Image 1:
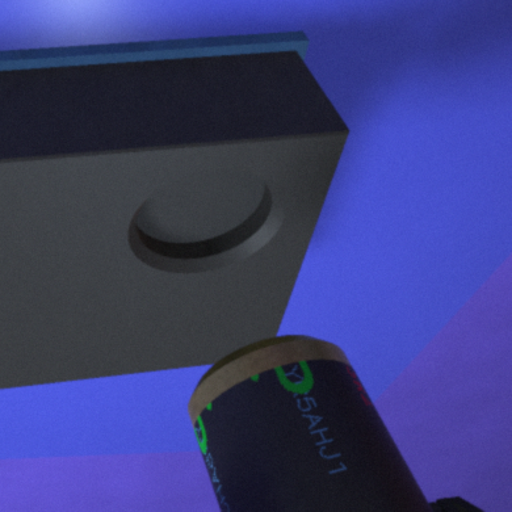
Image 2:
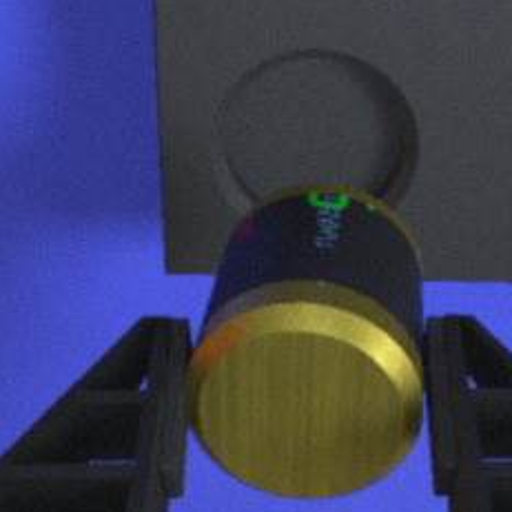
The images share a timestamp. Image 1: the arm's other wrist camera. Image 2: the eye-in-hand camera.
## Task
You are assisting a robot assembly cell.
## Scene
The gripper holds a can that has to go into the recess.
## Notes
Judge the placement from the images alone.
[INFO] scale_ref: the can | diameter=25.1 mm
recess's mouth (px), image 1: (207, 224)
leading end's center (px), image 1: (261, 373)
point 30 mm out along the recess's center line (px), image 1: (263, 381)
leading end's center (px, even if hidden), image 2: (323, 267)
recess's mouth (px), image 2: (314, 151)
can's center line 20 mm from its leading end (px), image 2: (310, 352)
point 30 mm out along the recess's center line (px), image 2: (316, 245)
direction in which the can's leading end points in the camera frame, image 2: [0.07, -0.52, 0.85]
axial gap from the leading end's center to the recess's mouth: 30.3 mm
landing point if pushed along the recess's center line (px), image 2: (320, 169)
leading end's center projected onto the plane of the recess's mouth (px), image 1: (204, 214)

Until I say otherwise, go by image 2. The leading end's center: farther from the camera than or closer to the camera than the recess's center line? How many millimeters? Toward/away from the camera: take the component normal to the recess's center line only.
3.0 mm farther

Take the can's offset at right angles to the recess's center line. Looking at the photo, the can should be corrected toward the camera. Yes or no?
Yes

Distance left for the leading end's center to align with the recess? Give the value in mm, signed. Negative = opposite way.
0.8

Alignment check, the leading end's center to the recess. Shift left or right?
left

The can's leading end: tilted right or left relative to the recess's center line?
right

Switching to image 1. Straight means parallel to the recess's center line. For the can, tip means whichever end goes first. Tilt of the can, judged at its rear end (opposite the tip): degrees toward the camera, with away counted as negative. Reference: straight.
-2°
